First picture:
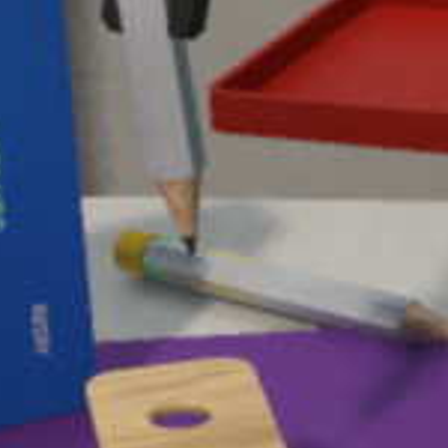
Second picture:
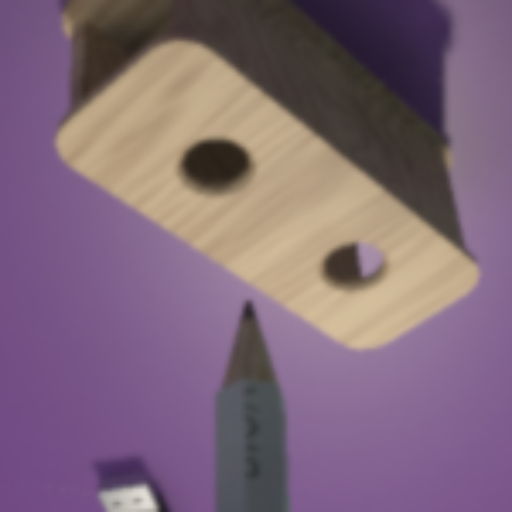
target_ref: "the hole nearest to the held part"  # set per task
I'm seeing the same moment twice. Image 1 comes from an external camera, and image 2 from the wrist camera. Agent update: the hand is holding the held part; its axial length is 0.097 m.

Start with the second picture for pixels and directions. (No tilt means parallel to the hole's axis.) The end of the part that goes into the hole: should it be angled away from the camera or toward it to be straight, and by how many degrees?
Away from the camera, 5°
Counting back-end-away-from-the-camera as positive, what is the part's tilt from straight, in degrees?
5 degrees
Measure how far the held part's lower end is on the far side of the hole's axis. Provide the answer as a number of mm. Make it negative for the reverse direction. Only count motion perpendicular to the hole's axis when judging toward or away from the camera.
-2
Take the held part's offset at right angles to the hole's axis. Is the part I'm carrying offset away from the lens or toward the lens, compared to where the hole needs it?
It's offset toward the lens.
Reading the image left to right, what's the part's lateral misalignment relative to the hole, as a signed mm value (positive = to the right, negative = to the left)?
+3 mm
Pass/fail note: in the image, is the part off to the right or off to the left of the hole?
Off to the right
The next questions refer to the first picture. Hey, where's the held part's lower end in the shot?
(192, 253)
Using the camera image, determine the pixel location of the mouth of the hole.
(181, 413)
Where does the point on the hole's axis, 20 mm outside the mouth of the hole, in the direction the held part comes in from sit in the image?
(173, 307)
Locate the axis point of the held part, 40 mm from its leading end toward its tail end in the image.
(154, 34)
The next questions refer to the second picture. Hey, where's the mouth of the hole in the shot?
(216, 167)
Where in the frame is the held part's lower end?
(248, 301)
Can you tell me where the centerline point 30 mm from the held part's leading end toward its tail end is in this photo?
(253, 496)
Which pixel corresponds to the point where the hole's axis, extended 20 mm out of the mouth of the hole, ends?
(222, 263)
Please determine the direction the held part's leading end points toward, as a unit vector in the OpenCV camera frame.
[-0.07, -0.84, 0.54]
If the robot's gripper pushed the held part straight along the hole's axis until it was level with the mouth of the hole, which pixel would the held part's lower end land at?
(237, 155)
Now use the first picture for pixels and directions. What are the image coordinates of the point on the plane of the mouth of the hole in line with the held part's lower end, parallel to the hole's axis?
(204, 412)
